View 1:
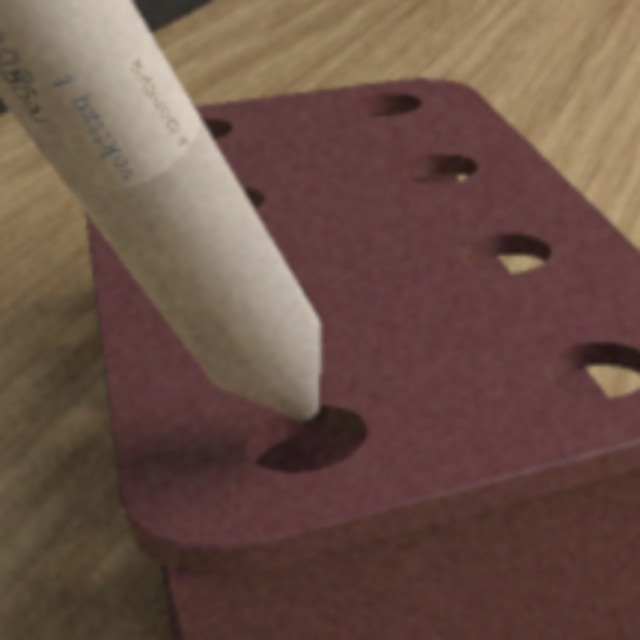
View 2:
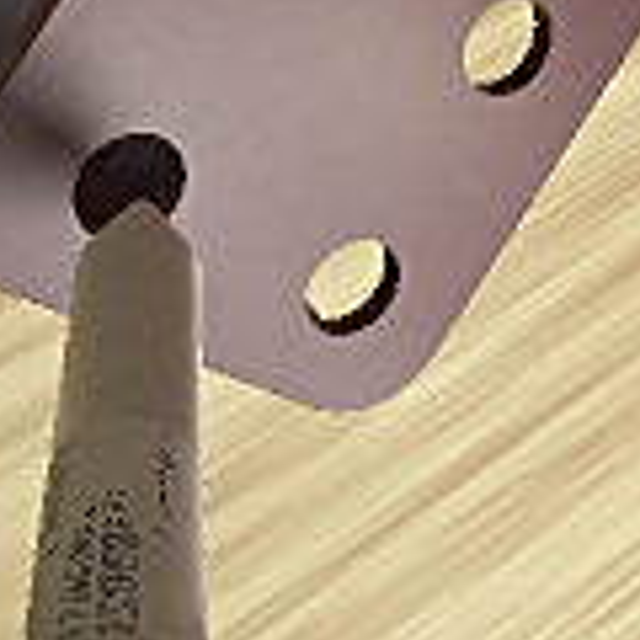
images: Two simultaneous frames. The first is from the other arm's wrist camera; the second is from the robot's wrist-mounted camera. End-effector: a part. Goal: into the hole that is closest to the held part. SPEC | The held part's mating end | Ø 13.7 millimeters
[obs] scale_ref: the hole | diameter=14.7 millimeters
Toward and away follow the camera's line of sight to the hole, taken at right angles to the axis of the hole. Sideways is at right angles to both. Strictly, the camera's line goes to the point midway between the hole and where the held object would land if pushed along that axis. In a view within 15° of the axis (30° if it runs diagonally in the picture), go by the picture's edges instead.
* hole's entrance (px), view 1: [307, 437]
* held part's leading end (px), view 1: [305, 409]
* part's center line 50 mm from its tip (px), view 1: [85, 77]
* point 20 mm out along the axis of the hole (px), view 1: [281, 296]
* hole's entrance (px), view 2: [130, 187]
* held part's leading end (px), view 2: [141, 212]
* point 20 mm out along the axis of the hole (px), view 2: [190, 279]
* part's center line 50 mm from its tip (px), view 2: [121, 556]
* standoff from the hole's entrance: 5 mm
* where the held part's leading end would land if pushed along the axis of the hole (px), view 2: [128, 193]
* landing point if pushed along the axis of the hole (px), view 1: [310, 440]
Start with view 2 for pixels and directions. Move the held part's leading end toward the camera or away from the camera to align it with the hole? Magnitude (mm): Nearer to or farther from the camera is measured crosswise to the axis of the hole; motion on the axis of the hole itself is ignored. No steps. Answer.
toward, 1 mm
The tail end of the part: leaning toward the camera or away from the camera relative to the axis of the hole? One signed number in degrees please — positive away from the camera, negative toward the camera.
-10
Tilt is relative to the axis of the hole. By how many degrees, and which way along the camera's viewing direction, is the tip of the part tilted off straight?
10° away from the camera
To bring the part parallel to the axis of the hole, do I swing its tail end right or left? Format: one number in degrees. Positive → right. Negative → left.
19
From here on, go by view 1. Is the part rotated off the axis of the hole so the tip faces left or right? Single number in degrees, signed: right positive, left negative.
16
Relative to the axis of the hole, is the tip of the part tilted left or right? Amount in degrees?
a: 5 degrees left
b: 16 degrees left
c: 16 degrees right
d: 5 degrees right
c
